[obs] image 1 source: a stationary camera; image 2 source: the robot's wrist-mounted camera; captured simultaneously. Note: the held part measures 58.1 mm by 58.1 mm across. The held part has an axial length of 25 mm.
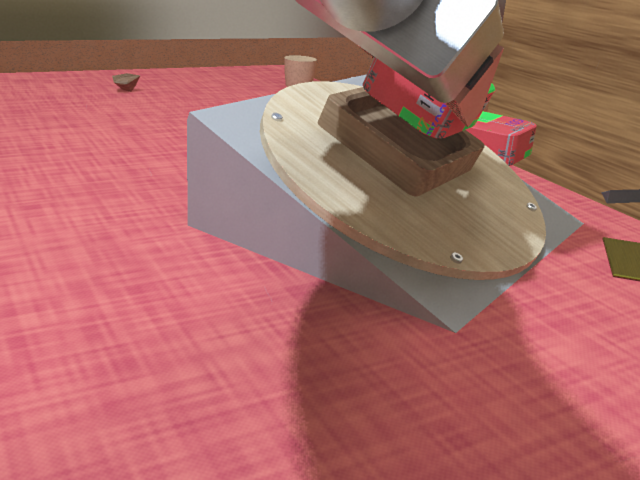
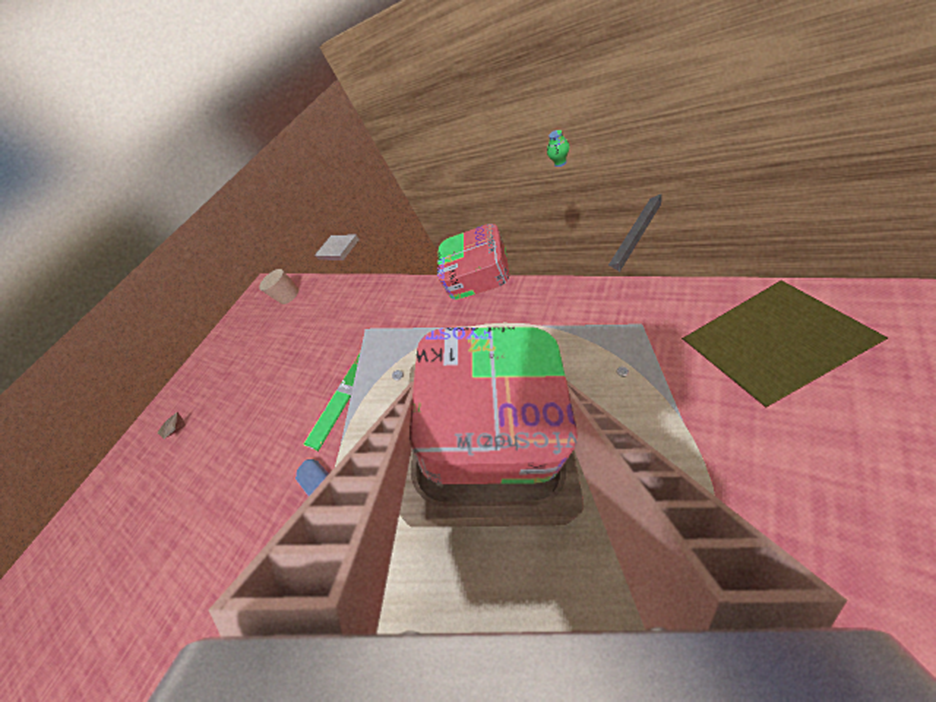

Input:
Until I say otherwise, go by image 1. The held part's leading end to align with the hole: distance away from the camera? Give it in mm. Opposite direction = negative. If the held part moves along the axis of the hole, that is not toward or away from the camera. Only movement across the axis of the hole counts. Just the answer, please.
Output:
-1.0
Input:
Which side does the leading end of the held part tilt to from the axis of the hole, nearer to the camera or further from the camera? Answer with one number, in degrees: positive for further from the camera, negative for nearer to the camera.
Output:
0
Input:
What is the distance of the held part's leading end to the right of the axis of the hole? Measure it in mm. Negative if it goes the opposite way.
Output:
0.7
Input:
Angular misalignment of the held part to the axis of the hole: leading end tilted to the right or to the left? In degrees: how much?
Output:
0°
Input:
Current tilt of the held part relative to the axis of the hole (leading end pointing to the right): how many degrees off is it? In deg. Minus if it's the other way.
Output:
0
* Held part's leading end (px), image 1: (419, 105)
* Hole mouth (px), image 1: (409, 121)
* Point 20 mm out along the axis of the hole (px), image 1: (424, 92)
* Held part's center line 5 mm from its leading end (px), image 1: (423, 97)
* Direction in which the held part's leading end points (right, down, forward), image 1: [-0.36, 0.74, 0.57]
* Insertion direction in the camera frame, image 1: [-0.36, 0.74, 0.57]
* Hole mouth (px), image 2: (486, 427)
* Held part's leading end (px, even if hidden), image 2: (487, 414)
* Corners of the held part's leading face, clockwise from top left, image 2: (426, 362), (543, 360), (564, 480), (418, 483)
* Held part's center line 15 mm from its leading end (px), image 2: (489, 398)
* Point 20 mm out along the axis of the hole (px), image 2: (487, 408)
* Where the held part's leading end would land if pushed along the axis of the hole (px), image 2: (486, 425)
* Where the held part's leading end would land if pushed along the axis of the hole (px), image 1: (410, 121)
